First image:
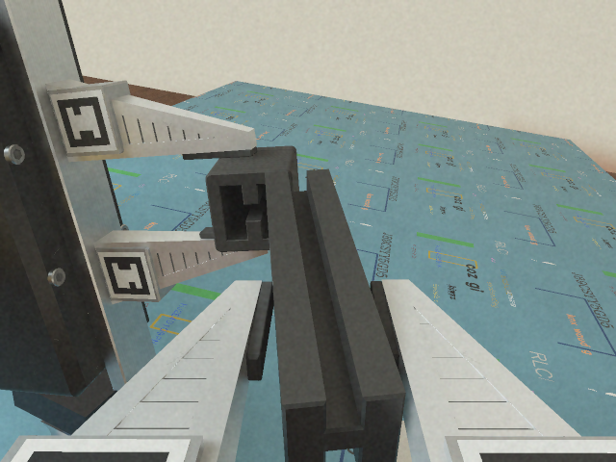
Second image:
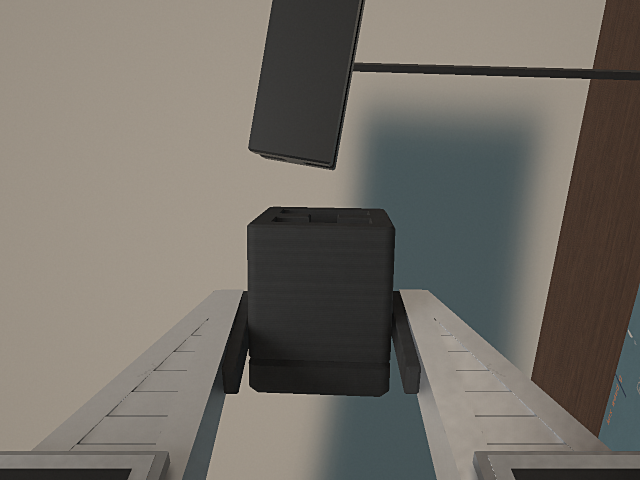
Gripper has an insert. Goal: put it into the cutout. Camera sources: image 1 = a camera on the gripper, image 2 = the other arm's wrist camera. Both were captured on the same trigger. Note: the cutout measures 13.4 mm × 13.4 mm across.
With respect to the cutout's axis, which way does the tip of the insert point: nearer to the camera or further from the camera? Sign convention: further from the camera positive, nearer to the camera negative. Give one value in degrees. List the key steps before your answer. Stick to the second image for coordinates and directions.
If it were straight, the insert would be seen about 88° from end-on
It's seen about 94° from end-on
Its back end leans 94 - 88 = 6° further from the camera, so its tip points nearer to the camera
Final answer: -6

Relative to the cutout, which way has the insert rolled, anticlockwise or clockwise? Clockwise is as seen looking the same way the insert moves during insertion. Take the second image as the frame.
Clockwise

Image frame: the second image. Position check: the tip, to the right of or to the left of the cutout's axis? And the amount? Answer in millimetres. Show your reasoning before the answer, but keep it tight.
Tip at [294, 161], cutout at [323, 215]
Gap along the axis ≈ 7.5 mm
Pushed straight in, it lands at [294, 205]
Its miss has a component of 29.3 px to the left
Scale that way ≈ 6.28 px/mm
Offset = 29.3 / 6.28 = 4.7 mm
Final answer: Left, 4.7 mm

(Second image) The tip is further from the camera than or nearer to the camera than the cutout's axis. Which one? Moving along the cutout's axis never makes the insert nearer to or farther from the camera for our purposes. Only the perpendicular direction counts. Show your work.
The second image: tip at [294, 161], cutout at [323, 215]
The first image: tip at [297, 198], cutout at [252, 212]
Let g be the gap along the axis, d the offset away from the second image's camera, and s the offset to the right in the second image
s ≈ -4.7 mm
In the second image it looks 9.0 mm out along the axis: 0.99 g + 0.14 d = 9.0
In the first image it looks 8.0 mm across the axis (right is positive): 0.88 d + 0.48 s = 8.0
Solving: g = 7.4 mm, d = 11.7 mm
Final answer: Further

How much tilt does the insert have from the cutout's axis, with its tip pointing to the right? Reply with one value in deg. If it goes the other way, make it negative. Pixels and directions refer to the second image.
-10

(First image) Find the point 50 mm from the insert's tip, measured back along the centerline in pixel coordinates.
[333, 387]

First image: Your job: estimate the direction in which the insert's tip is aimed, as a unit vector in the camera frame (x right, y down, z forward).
[-0.11, -0.52, 0.85]

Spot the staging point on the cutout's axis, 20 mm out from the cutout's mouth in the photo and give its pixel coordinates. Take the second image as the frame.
[325, 75]

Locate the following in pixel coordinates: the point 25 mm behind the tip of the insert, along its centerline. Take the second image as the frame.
[320, 10]

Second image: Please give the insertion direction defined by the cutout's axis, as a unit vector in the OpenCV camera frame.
[-0.01, 0.98, 0.18]

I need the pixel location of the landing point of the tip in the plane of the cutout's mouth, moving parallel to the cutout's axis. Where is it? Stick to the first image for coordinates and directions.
[298, 187]

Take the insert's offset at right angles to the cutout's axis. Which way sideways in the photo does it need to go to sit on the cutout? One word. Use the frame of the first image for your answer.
left
